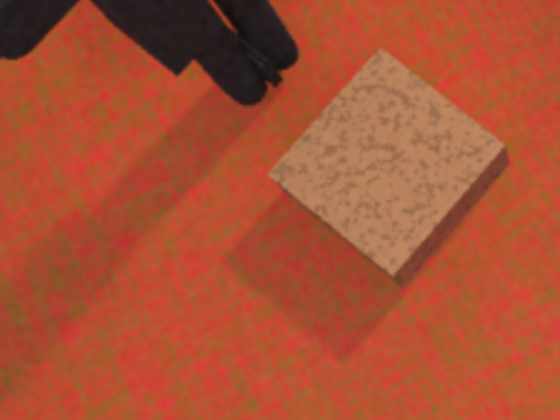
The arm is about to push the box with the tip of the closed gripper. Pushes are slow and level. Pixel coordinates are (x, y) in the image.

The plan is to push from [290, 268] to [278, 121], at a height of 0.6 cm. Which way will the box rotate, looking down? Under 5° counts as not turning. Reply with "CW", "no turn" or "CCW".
CW
